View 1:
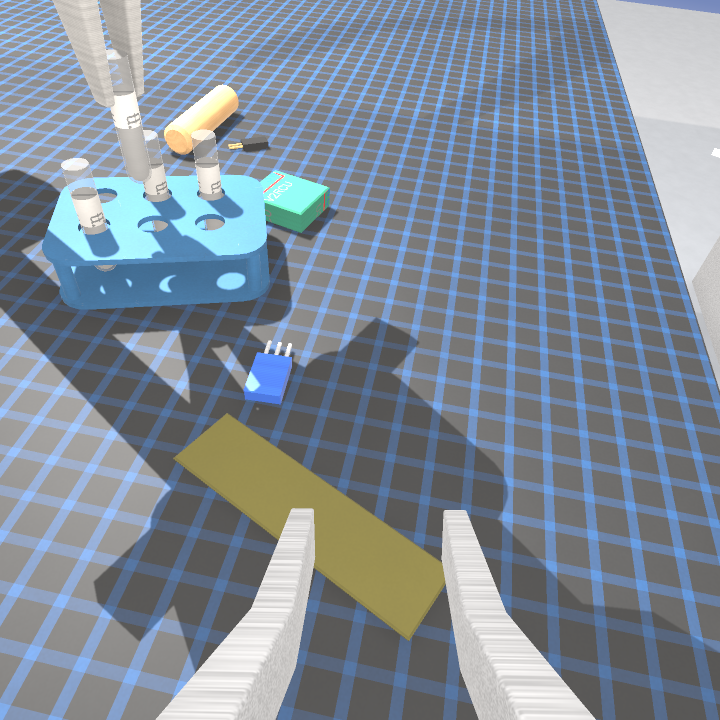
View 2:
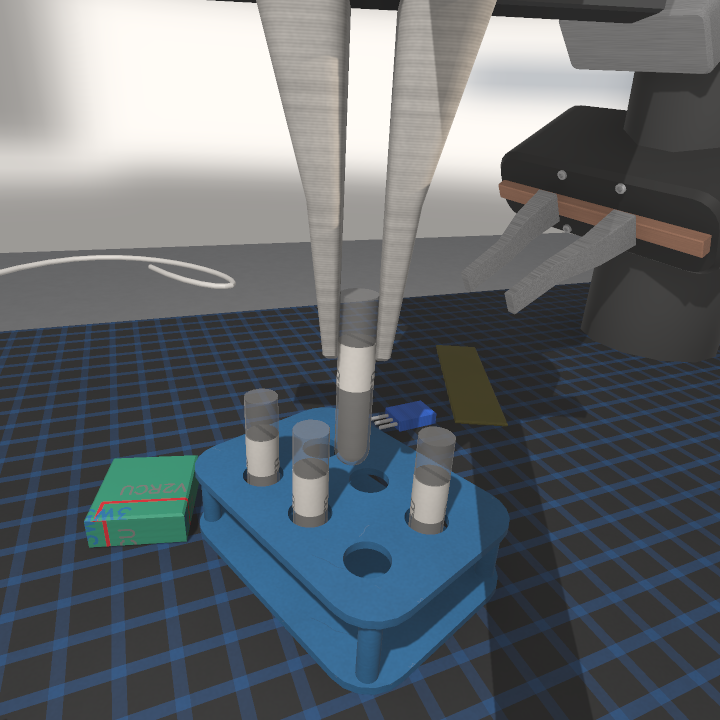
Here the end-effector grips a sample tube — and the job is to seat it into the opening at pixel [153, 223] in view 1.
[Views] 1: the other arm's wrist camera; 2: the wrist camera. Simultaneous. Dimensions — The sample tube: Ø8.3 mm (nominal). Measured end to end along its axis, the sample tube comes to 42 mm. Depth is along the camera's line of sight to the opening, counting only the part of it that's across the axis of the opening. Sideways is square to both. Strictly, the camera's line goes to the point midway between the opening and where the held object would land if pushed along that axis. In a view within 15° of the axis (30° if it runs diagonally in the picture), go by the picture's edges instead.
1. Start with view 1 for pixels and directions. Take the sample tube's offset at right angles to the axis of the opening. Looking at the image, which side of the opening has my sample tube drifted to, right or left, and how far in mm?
Left, 0.6 mm
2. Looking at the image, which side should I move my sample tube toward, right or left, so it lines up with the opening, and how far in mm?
Right, 0.6 mm
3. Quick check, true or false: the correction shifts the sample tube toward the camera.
True
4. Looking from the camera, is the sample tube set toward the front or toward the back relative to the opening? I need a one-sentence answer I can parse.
It is set toward the back.
